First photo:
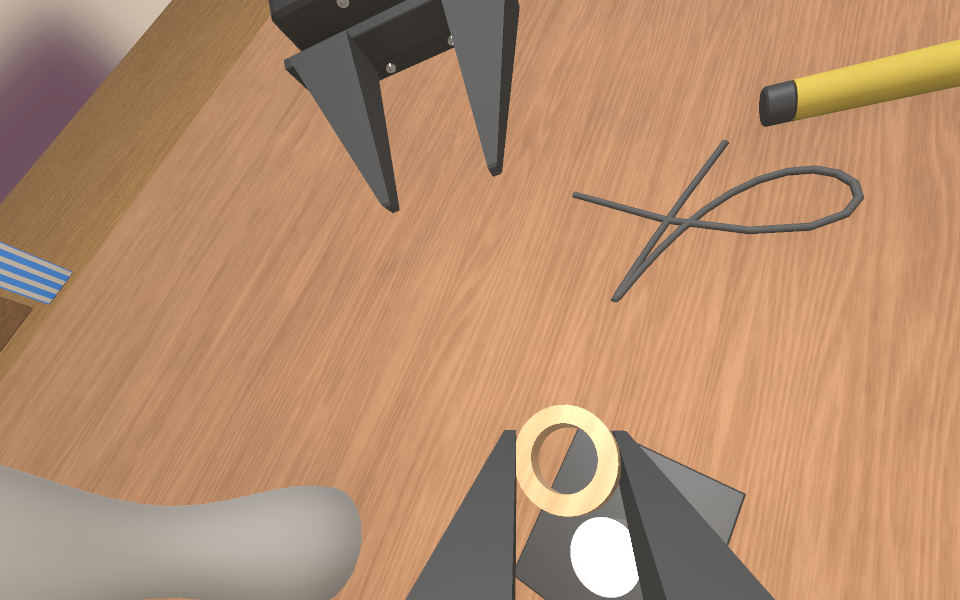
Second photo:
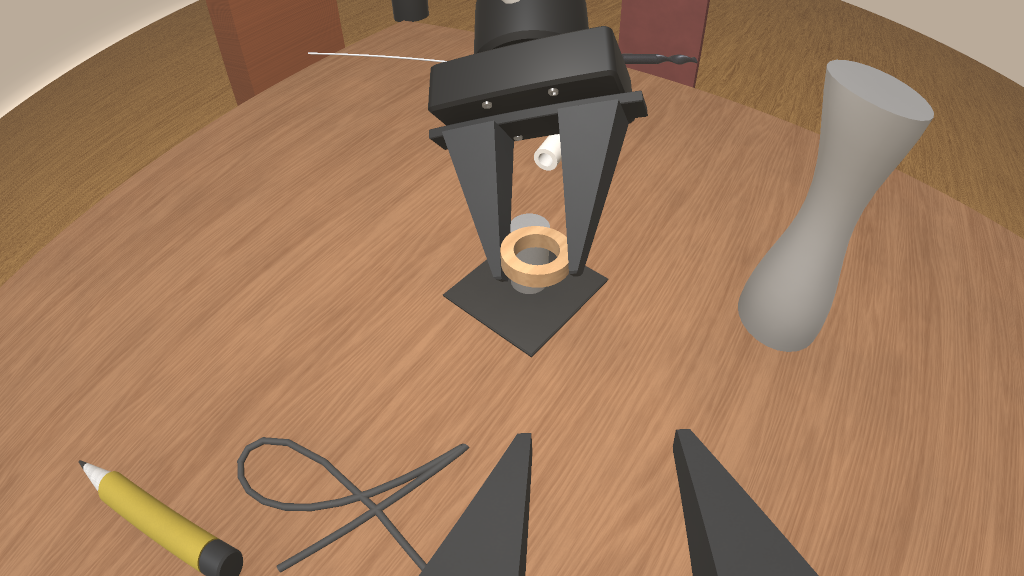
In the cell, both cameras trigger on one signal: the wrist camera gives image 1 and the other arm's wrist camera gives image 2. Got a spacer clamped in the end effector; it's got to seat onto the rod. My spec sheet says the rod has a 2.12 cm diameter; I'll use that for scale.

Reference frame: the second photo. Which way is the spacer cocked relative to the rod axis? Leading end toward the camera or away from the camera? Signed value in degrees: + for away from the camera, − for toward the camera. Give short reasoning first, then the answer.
If it were straight, the spacer would be seen about 45° from end-on
It's seen about 46° from end-on
Its tail end leans 46 - 45 = 1° away from the camera, so its leading end points toward the camera
=> -1

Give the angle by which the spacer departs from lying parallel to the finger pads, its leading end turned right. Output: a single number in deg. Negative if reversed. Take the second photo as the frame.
-18

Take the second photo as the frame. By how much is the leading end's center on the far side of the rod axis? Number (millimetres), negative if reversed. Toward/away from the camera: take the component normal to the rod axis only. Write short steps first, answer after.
Leading end at [536, 262], rod at [529, 226]
Gap along the axis ≈ 2.4 mm
Pushed straight on, it lands at [536, 265]
Its miss has a component of 39.2 px toward the camera
Scale that way ≈ 1.37 px/mm
Offset = 39.2 / 1.37 = 28.6 mm
=> -28.6

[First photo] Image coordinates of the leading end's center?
[569, 460]

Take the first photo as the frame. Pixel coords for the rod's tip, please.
[604, 555]

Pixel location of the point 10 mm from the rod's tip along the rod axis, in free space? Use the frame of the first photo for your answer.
[599, 557]

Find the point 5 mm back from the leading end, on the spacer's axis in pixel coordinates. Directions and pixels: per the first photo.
[565, 458]

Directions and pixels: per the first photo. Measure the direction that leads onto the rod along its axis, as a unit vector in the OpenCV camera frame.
[0.39, 0.42, 0.82]

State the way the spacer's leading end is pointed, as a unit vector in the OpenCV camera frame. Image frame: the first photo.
[0.40, 0.39, 0.83]

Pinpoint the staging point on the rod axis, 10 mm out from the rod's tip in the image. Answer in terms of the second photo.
[529, 211]

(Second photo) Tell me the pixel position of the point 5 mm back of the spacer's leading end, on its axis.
[536, 254]

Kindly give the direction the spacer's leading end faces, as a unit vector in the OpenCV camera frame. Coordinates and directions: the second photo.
[0.01, 0.69, 0.73]

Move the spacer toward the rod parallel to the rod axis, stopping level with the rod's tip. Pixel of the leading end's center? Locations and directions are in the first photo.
[571, 461]
